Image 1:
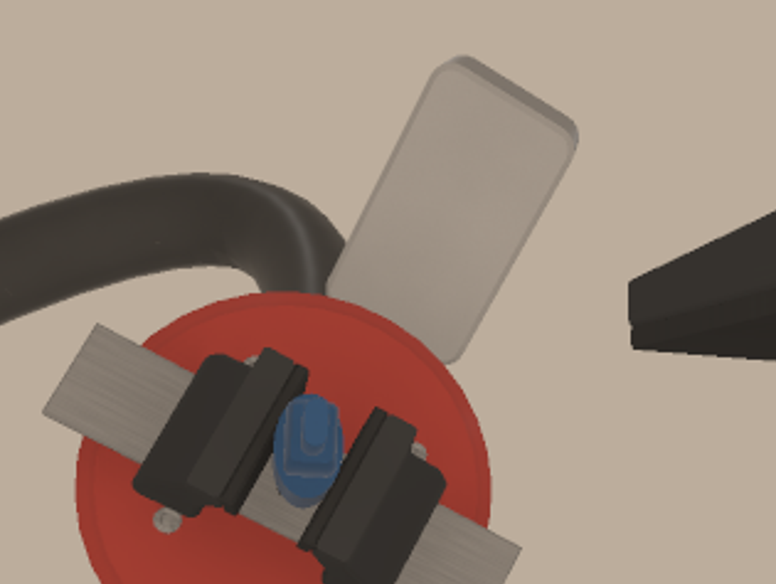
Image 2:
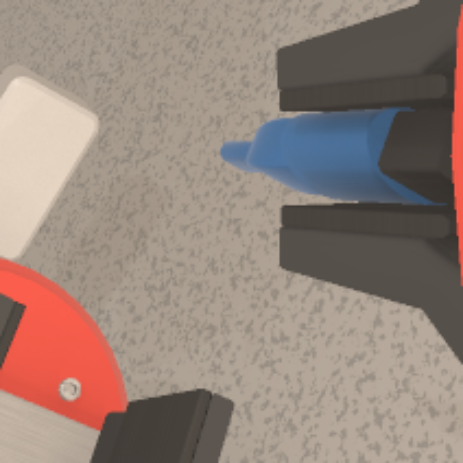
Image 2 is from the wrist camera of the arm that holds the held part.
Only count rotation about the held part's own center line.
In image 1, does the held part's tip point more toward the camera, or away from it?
toward

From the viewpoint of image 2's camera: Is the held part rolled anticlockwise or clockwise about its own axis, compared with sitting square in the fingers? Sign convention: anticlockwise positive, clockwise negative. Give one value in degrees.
-25
